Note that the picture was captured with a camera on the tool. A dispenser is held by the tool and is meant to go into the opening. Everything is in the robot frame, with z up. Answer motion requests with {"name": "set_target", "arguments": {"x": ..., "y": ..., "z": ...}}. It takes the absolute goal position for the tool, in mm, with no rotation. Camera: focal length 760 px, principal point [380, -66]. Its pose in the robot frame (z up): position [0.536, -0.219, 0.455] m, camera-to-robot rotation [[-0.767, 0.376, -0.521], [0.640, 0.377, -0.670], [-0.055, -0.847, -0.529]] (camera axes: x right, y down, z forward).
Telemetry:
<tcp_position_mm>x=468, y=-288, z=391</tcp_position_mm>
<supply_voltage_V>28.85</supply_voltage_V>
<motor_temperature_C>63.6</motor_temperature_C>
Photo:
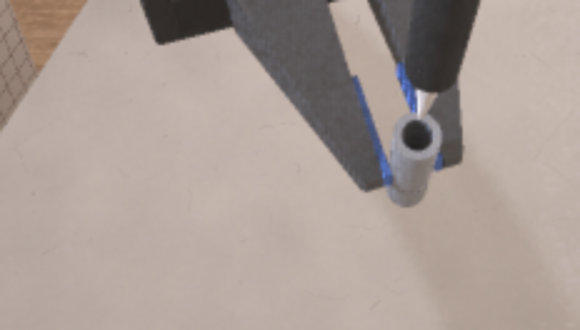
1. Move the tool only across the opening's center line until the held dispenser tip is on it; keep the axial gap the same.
{"name": "set_target", "arguments": {"x": 468, "y": -288, "z": 391}}
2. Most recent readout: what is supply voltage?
28.85 V
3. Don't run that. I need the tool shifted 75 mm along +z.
{"name": "set_target", "arguments": {"x": 468, "y": -288, "z": 466}}
